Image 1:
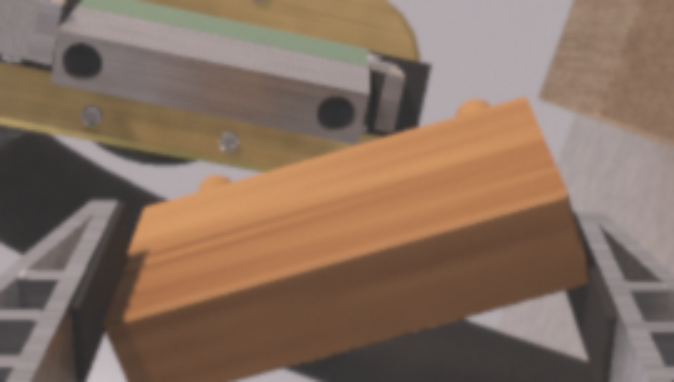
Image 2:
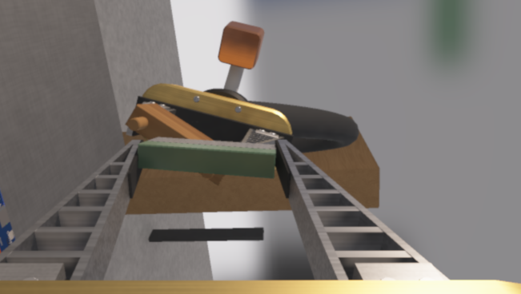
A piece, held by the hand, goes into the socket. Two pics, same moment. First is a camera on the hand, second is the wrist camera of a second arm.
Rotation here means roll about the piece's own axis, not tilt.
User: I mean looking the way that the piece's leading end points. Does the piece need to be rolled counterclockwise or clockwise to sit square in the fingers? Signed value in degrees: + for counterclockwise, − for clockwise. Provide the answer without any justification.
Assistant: -18.3
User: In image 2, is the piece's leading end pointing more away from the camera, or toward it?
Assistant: Toward
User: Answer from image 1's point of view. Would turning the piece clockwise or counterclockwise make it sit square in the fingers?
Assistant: Clockwise
